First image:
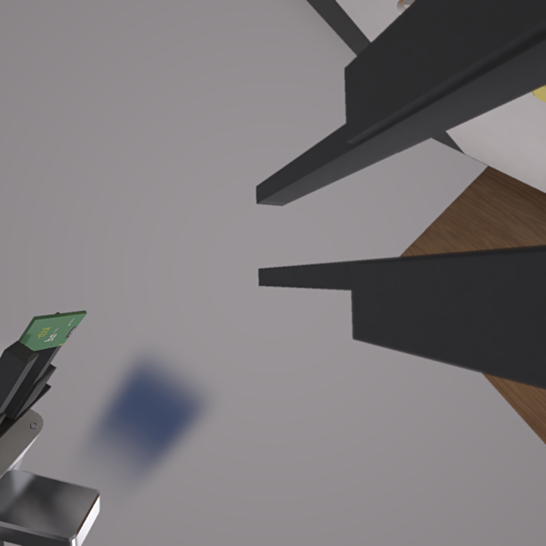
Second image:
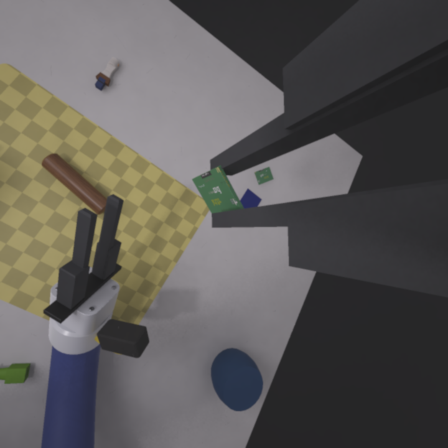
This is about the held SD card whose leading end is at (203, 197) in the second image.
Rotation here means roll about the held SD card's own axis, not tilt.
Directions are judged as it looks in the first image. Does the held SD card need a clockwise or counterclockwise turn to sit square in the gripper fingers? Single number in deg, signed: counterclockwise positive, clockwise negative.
31
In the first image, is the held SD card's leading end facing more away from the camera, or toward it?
toward
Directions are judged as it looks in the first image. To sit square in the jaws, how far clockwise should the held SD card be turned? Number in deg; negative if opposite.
-31
